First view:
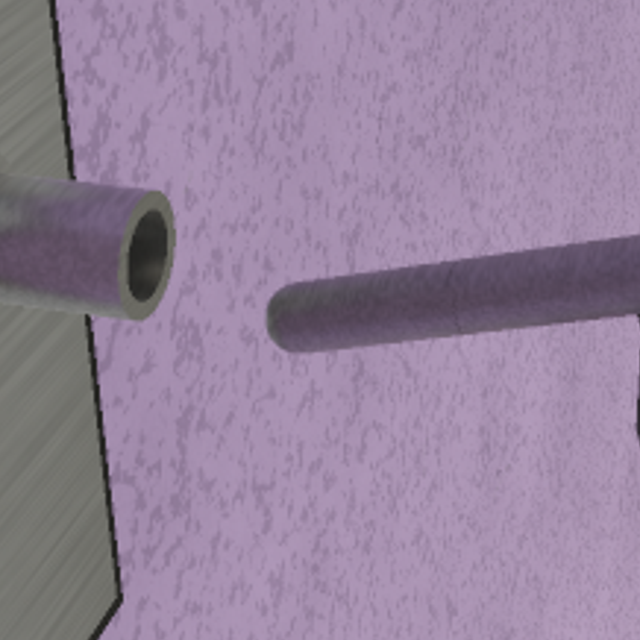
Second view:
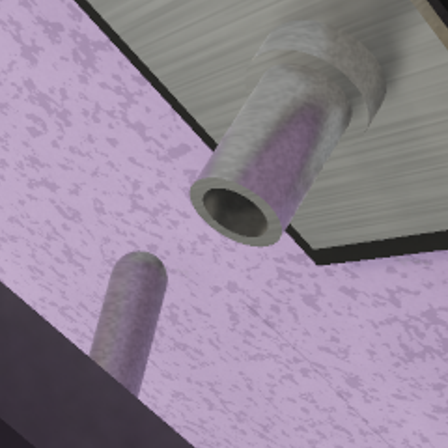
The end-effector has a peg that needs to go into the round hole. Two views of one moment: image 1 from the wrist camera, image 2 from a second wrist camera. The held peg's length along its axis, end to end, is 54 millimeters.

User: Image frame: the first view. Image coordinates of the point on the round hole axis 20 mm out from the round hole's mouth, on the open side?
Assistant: (366, 282)

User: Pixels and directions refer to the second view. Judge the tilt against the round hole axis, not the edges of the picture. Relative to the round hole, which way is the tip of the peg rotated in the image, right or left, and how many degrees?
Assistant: Left, 17.0 degrees

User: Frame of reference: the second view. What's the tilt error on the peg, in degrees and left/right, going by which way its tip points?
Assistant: 17.0° left

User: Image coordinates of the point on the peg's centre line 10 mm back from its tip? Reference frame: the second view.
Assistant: (122, 341)

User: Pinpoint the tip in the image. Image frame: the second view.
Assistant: (145, 253)

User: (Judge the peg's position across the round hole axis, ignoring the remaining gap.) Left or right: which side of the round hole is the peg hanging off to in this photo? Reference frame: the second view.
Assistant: left

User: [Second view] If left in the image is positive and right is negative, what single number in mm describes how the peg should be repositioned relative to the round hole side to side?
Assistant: -5.7 mm

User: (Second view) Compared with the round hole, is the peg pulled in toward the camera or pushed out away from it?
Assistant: Pulled in

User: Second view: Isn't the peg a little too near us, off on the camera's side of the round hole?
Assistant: Yes

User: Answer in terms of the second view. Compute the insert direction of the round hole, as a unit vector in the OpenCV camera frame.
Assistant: [0.52, -0.81, 0.27]

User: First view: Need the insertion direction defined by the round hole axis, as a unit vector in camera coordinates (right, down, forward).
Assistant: [-0.95, -0.06, 0.30]

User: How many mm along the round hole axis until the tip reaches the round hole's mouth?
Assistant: 10.5 mm

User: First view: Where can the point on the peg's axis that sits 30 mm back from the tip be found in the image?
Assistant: (592, 280)

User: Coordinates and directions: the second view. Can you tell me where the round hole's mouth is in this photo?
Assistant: (235, 213)

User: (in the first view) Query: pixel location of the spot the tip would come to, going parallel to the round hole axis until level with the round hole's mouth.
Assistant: (160, 306)

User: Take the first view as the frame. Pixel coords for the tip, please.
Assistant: (271, 321)

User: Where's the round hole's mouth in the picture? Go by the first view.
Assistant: (147, 255)

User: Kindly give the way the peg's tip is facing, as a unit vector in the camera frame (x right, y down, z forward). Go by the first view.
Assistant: [-0.88, 0.21, 0.43]

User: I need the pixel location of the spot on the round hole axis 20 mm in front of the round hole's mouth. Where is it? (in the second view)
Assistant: (144, 358)

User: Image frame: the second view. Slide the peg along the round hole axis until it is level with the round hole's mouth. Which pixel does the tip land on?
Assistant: (194, 179)

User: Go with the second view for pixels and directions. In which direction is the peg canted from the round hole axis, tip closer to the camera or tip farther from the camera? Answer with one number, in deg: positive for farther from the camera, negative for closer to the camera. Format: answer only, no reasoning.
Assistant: -4.8

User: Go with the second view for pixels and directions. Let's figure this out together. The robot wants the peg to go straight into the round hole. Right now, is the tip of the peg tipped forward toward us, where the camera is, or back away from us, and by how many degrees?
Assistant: Forward toward us, 4.8 degrees.

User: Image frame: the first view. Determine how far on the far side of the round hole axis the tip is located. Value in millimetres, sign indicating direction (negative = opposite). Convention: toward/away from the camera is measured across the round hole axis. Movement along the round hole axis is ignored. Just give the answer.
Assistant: 4.2

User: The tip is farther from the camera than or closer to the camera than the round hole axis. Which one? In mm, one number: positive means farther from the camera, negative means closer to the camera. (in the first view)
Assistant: 4.2
